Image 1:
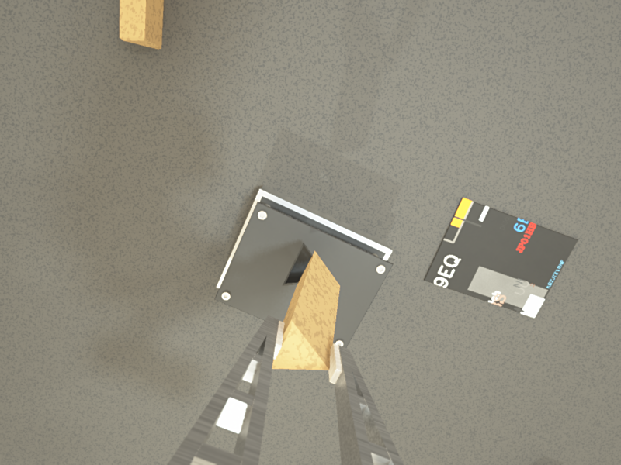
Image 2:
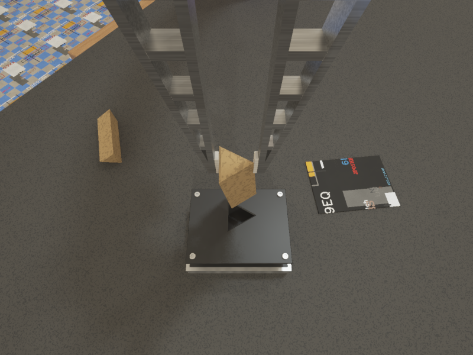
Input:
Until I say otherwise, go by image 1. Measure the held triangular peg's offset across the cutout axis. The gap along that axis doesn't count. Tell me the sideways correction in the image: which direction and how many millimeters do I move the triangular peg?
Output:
Left, 6 mm
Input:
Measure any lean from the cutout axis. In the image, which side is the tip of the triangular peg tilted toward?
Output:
Right
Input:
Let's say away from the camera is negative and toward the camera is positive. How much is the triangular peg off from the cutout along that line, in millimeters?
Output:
+7 mm
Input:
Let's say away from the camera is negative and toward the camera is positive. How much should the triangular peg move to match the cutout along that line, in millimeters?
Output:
-7 mm
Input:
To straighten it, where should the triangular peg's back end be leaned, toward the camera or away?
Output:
It should be leaned toward the camera.
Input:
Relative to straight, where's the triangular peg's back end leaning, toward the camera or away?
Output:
It's leaning away from the camera.
